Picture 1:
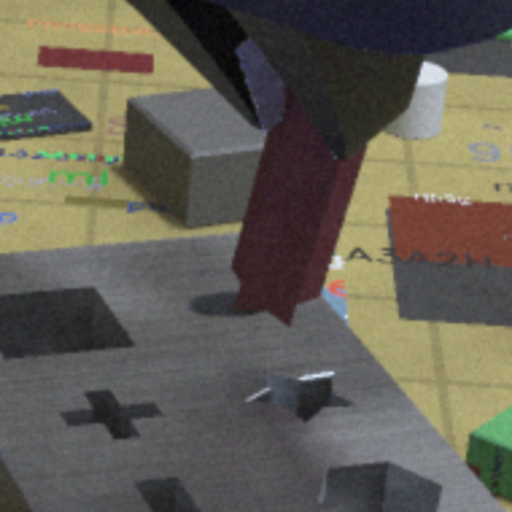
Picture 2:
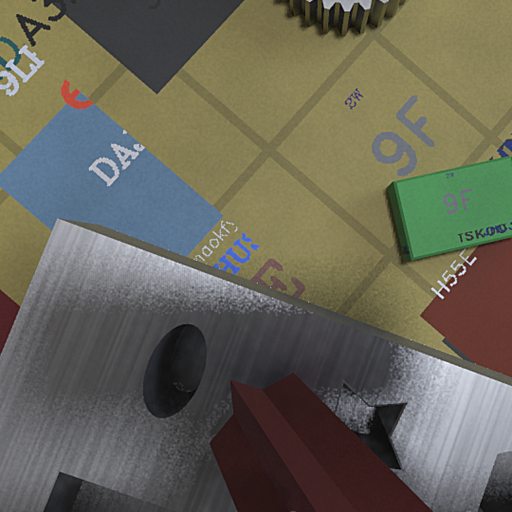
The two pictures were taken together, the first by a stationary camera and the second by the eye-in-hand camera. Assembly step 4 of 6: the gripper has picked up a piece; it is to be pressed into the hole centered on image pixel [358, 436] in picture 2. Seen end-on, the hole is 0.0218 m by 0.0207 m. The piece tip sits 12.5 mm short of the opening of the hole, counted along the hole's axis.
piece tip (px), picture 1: [271, 292]
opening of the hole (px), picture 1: [302, 393]
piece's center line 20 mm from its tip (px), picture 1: [292, 220]
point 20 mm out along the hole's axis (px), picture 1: [312, 302]
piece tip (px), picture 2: [262, 419]
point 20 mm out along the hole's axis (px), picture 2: [367, 470]
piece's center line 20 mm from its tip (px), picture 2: [293, 465]
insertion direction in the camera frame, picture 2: [-0.08, 0.05, 1.00]
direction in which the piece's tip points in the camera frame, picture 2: [-0.39, -0.07, 0.92]
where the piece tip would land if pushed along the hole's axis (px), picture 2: [266, 403]
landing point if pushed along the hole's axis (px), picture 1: [266, 347]

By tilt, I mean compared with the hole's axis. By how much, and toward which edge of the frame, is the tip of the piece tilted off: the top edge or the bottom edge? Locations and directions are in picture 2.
7° toward the top edge

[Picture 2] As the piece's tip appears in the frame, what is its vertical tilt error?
Tip tilted up

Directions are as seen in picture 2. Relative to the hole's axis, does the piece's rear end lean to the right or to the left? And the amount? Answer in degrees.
18° right

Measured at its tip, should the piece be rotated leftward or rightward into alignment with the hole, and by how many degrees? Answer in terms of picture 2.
Rightward, 18°

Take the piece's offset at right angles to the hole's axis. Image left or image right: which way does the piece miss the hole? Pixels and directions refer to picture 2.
Image left

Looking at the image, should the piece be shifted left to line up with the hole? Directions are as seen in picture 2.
No

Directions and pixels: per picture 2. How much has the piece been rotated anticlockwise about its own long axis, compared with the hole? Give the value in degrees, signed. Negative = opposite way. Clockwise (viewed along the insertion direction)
21

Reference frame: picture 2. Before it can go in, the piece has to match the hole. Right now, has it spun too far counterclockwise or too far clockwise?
counterclockwise

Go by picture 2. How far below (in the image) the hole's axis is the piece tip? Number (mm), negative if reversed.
-7.2

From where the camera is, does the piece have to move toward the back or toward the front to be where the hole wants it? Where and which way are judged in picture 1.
front

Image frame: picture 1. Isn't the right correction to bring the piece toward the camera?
Yes

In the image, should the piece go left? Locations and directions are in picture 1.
No

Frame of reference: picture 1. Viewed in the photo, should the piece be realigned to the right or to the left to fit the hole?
Right
